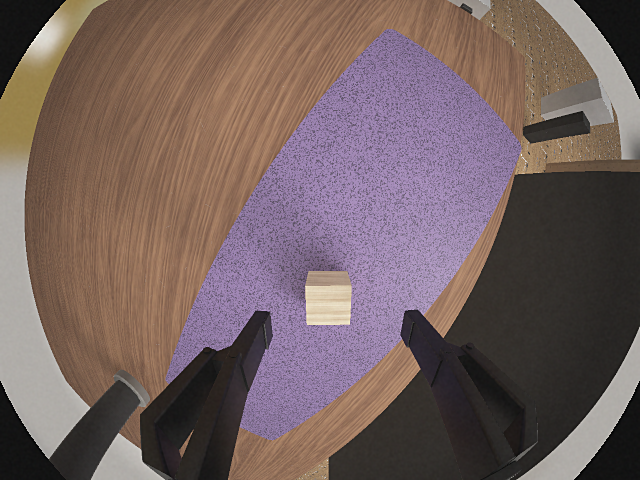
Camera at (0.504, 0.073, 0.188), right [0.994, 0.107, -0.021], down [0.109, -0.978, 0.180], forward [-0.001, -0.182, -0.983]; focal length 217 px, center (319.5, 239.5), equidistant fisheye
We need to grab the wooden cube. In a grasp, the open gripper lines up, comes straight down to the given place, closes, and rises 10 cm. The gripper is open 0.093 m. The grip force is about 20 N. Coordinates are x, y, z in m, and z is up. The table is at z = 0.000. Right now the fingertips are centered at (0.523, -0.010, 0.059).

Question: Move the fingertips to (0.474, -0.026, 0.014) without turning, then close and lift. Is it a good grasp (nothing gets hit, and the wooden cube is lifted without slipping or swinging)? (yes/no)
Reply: no

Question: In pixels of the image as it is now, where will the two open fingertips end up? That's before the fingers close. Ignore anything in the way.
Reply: (233, 304) and (331, 308)

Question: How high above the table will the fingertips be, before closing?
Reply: 0.014 m

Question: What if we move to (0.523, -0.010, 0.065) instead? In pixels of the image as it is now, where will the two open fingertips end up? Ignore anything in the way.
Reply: (270, 328) and (404, 327)

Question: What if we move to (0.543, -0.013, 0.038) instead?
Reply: (303, 317) and (415, 313)
